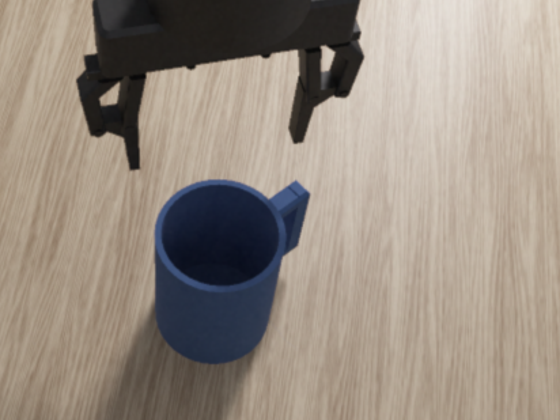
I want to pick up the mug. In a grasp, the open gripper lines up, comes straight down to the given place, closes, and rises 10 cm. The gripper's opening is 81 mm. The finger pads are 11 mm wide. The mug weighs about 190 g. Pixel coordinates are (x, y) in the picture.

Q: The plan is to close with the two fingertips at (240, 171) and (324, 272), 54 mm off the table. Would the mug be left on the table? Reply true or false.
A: false
